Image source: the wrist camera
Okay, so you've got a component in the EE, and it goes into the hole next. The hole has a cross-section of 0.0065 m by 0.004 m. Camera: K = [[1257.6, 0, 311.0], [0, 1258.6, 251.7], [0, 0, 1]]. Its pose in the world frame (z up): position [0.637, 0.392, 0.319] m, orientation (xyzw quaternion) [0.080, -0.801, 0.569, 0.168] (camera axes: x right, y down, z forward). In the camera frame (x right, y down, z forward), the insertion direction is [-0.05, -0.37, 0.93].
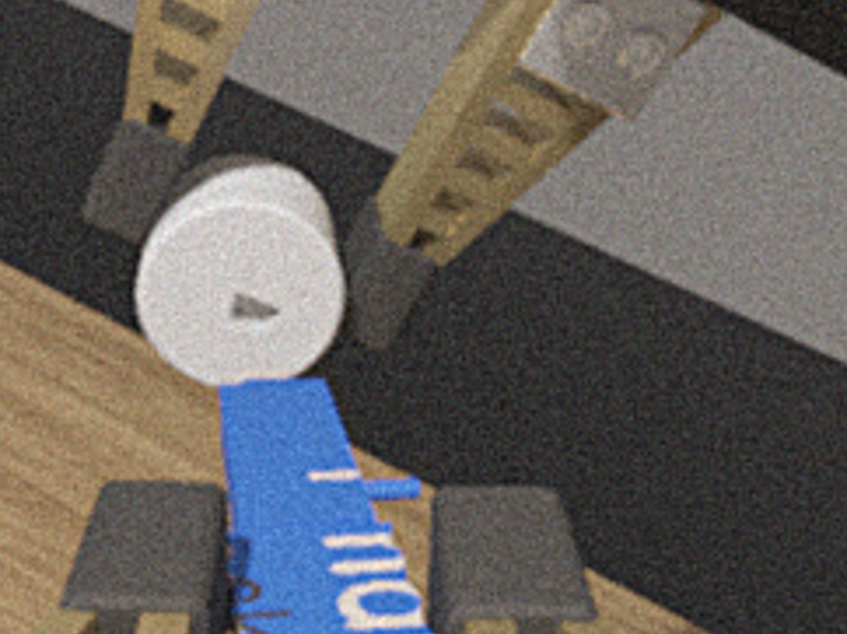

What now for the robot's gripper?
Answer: Swing the component's rear end 4° to the left and 8° further from the camera, pivoting on its tip. Twist it 27° clockwise, as seen from its rear end. Shift the component 0.0016 m to the left and 0.0033 m further from the camera. Then slide it straight in.
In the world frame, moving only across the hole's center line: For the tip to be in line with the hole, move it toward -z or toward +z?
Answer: -z
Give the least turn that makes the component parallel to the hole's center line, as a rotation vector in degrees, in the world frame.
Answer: [-9, 0, -1]
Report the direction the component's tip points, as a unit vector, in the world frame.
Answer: [0.02, -0.99, -0.12]
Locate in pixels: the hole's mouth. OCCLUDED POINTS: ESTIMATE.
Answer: [252, 314]
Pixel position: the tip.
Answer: [268, 393]
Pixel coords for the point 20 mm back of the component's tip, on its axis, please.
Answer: [286, 468]
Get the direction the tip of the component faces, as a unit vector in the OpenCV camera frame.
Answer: [-0.12, -0.24, 0.96]
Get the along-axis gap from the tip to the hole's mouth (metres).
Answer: 0.0278
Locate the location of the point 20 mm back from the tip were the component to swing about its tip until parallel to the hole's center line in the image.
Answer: [272, 494]
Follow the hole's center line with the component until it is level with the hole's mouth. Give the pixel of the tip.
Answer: [264, 290]
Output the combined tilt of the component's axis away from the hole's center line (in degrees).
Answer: 9
